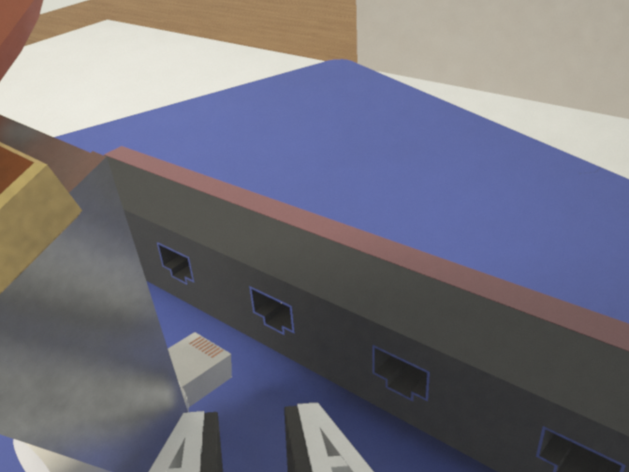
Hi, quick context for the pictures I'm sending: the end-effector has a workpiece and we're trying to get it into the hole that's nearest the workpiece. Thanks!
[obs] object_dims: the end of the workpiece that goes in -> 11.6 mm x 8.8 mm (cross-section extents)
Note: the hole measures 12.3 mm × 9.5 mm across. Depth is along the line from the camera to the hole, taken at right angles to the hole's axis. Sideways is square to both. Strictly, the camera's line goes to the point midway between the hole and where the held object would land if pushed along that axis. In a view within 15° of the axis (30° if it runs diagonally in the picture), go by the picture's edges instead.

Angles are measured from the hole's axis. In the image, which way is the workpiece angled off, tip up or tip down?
Tip down
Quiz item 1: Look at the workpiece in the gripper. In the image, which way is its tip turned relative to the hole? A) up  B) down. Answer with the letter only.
B
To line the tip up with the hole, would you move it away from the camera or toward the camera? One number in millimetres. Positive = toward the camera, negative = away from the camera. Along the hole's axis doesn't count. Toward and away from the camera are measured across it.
+2.6
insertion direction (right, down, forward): [0.68, -0.49, 0.54]
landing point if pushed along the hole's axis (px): (266, 312)
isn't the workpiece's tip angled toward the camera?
no
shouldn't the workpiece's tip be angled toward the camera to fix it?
yes
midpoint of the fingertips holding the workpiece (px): (126, 418)
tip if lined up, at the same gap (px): (218, 351)
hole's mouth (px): (271, 309)
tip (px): (213, 353)
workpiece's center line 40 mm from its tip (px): (60, 454)
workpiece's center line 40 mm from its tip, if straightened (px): (65, 470)
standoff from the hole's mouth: 17.9 mm
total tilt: 7°
